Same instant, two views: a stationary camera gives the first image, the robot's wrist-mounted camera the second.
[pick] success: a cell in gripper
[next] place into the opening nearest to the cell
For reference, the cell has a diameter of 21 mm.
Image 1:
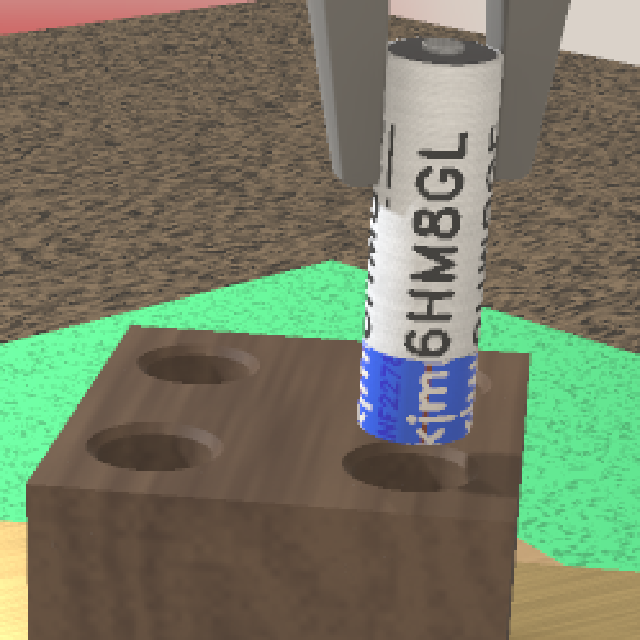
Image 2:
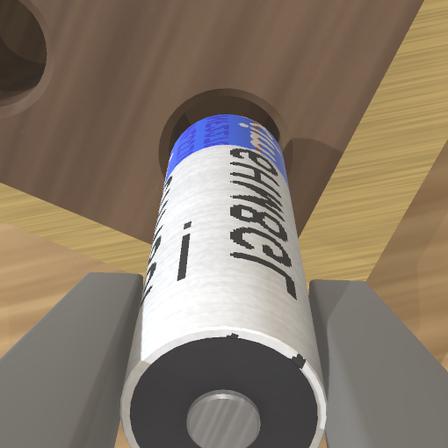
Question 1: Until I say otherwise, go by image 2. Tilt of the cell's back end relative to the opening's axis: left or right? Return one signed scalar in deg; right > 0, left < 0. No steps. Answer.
0
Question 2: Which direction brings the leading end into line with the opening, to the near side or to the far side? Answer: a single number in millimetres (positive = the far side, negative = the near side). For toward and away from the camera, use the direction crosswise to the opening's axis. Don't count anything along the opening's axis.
-0.2
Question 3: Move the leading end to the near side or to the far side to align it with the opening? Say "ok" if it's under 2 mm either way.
ok
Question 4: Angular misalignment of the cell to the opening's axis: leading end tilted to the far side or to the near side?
near side
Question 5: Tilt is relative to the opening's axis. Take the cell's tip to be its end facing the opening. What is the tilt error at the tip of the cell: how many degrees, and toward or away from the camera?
2° toward the camera
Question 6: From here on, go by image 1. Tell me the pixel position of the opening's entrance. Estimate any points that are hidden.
(410, 465)
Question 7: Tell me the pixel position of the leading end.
(414, 424)
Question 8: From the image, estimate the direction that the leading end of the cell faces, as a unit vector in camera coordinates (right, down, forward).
[-0.05, 0.91, 0.42]
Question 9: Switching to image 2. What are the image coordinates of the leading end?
(226, 169)
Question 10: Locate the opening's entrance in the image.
(225, 154)
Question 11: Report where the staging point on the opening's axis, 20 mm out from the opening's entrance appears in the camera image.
(224, 190)
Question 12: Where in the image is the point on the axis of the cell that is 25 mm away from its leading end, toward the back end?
(225, 227)
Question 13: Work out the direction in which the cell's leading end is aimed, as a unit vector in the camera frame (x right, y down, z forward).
[0.03, -0.40, 0.92]
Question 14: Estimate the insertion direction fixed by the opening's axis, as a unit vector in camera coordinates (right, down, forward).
[0.03, -0.36, 0.93]
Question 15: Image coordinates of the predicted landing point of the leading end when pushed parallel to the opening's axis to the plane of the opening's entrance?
(226, 155)
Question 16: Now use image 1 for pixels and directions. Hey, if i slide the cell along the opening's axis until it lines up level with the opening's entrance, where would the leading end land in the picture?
(412, 465)
